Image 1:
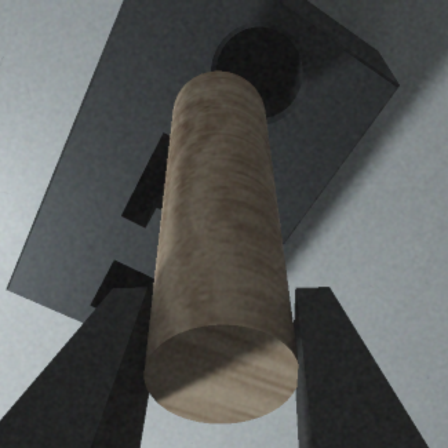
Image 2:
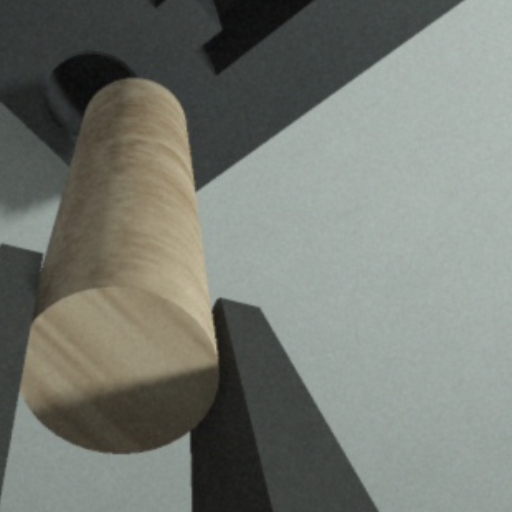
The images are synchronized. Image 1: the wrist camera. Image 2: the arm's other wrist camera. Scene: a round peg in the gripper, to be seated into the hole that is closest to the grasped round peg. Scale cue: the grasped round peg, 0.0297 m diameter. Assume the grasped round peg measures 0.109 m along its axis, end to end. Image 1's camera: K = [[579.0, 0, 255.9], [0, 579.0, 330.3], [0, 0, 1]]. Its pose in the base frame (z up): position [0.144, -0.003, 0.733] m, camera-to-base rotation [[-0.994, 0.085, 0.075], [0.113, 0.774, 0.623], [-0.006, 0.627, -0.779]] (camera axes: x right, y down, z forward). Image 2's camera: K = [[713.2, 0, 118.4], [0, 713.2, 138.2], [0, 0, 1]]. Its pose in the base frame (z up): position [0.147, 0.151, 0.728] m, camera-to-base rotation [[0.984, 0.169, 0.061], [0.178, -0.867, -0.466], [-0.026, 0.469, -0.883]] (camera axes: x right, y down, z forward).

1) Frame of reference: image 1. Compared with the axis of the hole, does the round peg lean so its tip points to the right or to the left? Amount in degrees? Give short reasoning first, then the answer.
Tip at [219, 117]
50 mm back along its center line: [220, 206]
If it were straight, that would be at [208, 184]
The difference has a component of 13.2 px to the right
At about 3.88 px/mm, that's 13.2 / 3.88 = 3.4 mm
Its rear end leans asin(3.4 / 50) = 4° that way, so its tip points to the left
=> Left, 4°
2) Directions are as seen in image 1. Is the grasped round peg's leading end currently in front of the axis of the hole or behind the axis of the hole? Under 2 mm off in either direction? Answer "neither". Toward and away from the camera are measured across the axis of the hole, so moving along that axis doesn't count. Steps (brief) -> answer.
Image 1: tip at [219, 117], hole at [259, 76]
Image 2: tip at [134, 127], hole at [90, 100]
Let g be the gap along the axis, d the offset away from image 1's camera, and s the offset to the right in image 1
s ≈ -12.0 mm
In image 1 it looks 12.4 mm out along the axis: 0.26 g + 0.96 d + 0.1 s = 12.4
In image 2 it looks 6.2 mm out along the axis: 0.43 g - 0.88 d - 0.23 s = 6.2
Solving: g = 23.8 mm, d = 7.7 mm
=> Behind
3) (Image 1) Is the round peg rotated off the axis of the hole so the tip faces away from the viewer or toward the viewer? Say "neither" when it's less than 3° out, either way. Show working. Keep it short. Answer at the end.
If it were straight, the round peg would be seen about 19° from end-on
It's seen about 26° from end-on
Its rear end leans 26 - 19 = 7° away from the viewer, so its tip points toward the viewer
=> Toward
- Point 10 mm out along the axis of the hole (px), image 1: [259, 84]
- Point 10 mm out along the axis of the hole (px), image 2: [88, 113]
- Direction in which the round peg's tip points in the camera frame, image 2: [0.04, -0.35, 0.94]
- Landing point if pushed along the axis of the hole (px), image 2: [134, 93]
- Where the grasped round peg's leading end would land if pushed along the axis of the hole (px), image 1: [223, 95]
